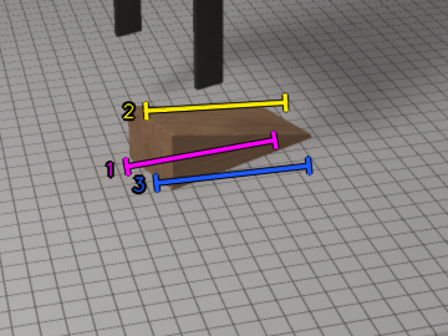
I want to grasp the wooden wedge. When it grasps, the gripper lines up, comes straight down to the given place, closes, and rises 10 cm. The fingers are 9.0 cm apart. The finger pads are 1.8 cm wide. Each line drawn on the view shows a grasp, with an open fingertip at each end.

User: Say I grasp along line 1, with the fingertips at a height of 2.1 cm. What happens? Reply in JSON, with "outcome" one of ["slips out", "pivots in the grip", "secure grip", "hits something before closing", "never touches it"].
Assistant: {"outcome": "slips out"}
